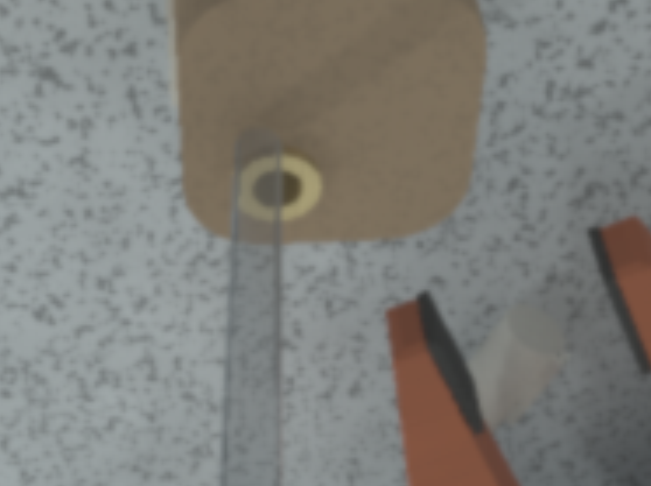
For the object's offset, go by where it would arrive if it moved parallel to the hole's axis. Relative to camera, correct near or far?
Far

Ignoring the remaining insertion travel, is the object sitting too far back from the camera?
No.

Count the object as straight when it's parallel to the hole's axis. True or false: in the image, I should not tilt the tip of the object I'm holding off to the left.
False

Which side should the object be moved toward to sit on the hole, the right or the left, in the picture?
right

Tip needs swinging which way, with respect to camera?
Toward the camera.

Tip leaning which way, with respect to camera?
Away from the camera.
